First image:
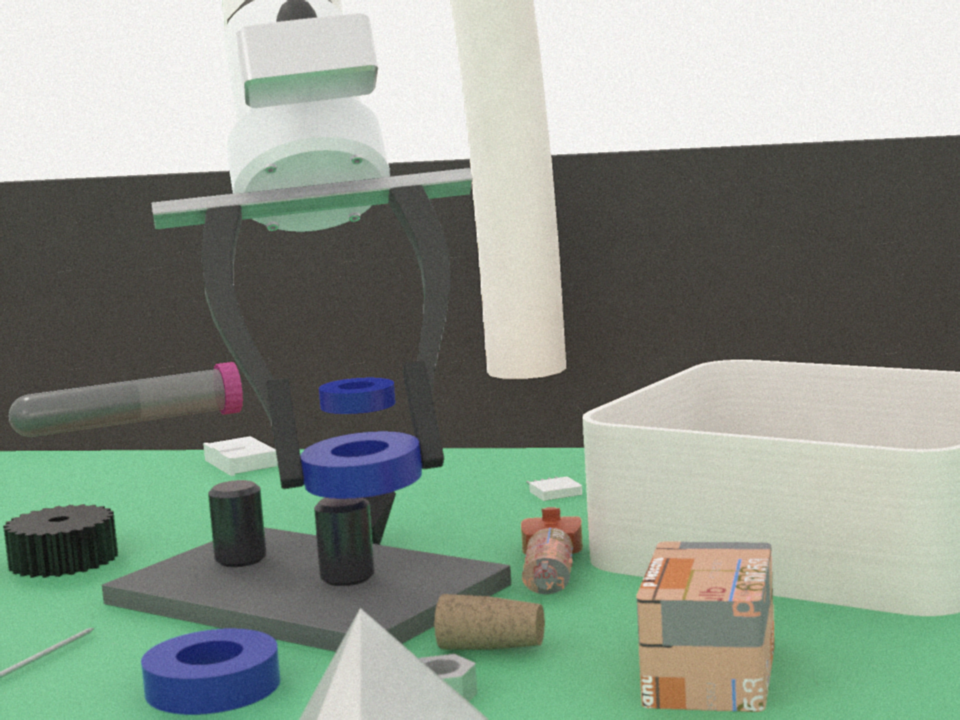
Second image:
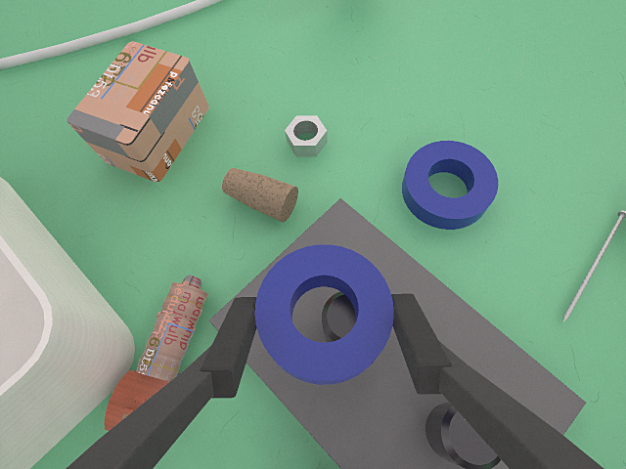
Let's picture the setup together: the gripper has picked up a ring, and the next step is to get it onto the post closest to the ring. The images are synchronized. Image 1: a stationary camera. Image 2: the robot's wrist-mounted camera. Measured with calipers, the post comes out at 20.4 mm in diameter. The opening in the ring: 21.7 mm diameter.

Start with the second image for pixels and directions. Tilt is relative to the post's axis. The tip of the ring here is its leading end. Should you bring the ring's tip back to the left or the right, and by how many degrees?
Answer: The right, 2°
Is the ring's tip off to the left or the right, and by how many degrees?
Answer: The left, 2°
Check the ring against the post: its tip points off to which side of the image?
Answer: Left
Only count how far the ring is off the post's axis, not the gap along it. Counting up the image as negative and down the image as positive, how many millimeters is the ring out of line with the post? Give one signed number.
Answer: +2 mm
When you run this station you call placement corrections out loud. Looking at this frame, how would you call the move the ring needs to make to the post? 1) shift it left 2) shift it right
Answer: 2
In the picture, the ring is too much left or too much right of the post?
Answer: Too much left
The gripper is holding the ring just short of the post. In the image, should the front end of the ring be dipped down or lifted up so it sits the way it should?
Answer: up
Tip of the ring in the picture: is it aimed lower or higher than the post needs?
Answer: lower
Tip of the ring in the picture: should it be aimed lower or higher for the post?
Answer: higher
